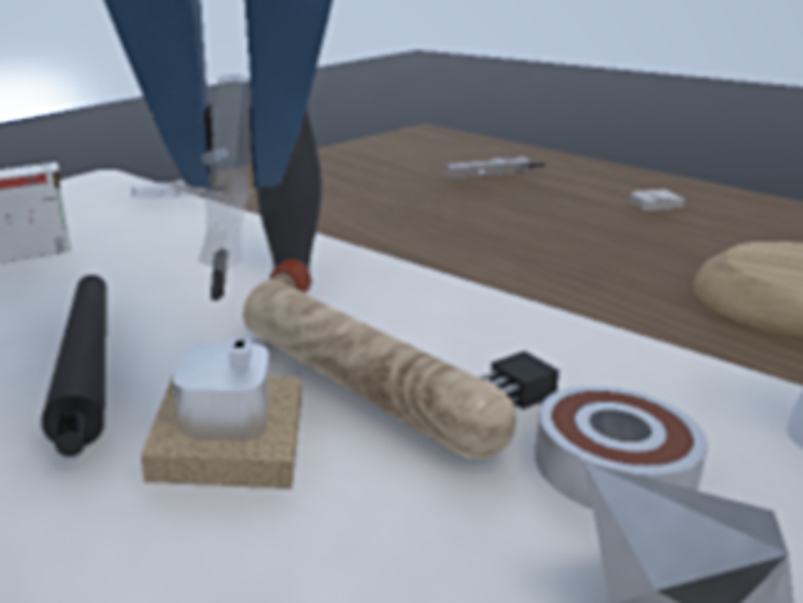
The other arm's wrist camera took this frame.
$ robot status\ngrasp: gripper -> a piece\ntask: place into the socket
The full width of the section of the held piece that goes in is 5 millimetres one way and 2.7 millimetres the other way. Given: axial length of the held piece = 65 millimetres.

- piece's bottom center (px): [216, 297]
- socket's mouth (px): [239, 344]
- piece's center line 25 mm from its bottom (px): [224, 220]
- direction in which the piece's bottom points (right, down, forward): [-0.09, 0.91, 0.41]
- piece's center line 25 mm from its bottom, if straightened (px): [210, 219]
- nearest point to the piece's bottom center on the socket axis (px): [235, 282]
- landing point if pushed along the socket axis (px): [222, 361]

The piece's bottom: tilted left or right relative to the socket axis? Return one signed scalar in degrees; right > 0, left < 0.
-9

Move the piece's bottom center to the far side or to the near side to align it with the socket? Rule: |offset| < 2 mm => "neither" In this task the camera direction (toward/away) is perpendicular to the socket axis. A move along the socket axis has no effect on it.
far side

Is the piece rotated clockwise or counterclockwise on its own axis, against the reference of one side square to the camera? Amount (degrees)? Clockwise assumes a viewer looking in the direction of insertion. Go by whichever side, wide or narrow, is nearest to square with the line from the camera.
Can't tell exactly from this view: probably between 79° clockwise and 10° clockwise. A closer look or another angle would help.

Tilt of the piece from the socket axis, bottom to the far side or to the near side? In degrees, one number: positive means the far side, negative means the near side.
2

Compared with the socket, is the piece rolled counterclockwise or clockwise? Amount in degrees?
Unclear from this view: somewhere between 34° clockwise and 35° counterclockwise. I'd look again from closer, or from another side.

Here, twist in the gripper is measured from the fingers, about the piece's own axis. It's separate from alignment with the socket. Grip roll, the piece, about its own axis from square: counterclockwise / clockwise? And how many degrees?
Hard to tell from this view: somewhere between 73° clockwise and 4° clockwise. I'd look again from closer, or from another side.
